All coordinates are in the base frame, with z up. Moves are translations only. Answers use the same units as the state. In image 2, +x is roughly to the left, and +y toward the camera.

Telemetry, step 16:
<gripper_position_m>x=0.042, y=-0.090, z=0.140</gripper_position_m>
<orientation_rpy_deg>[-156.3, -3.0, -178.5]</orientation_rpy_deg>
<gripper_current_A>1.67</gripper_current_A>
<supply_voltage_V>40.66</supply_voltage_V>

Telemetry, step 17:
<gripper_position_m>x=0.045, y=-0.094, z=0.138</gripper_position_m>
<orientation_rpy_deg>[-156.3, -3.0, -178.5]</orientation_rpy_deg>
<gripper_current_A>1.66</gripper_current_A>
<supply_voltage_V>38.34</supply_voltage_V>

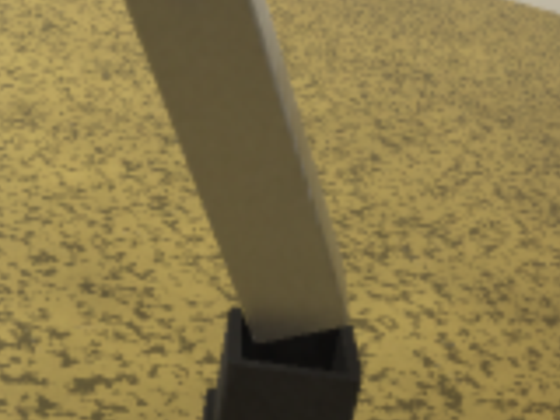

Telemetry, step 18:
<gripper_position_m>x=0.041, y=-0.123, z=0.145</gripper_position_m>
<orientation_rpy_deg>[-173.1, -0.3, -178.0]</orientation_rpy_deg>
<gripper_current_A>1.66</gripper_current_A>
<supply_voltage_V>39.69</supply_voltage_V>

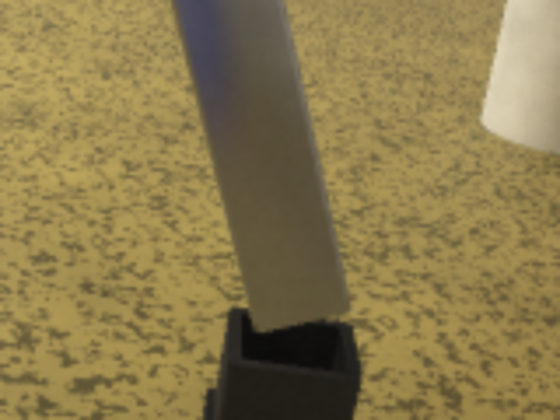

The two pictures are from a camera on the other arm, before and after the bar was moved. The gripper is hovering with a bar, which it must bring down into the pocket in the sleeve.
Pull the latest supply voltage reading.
39.69 V
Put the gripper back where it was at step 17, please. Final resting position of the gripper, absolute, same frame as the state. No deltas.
x=0.045, y=-0.094, z=0.138
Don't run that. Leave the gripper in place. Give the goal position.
x=0.041, y=-0.123, z=0.145
